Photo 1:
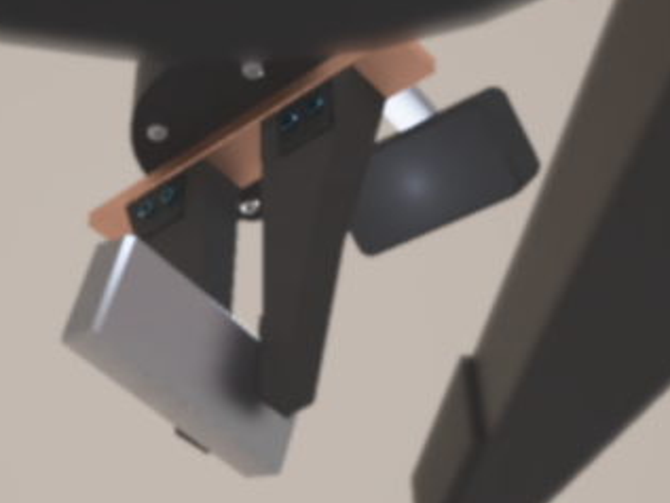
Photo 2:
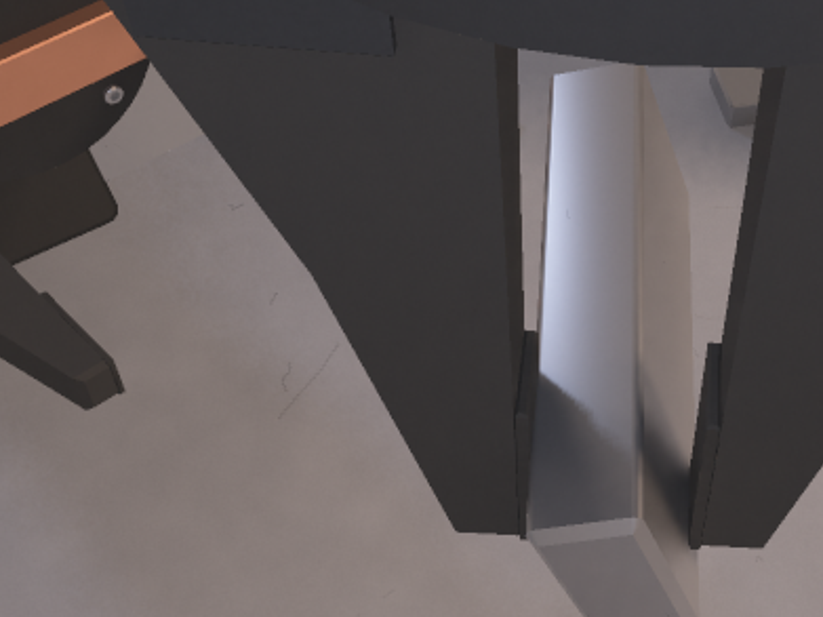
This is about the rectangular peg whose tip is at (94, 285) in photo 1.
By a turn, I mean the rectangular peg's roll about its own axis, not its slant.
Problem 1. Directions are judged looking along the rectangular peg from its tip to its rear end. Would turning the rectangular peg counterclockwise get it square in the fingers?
Yes
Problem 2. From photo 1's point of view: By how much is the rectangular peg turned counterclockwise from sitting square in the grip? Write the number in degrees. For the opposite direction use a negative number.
-17
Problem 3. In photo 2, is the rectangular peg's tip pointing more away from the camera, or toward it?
Away
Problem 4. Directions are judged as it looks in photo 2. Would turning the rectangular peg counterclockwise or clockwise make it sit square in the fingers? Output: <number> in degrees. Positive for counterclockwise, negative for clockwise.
-17
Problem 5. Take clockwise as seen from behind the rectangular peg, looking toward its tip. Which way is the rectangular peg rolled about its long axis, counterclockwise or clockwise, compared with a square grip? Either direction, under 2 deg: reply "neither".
Counterclockwise
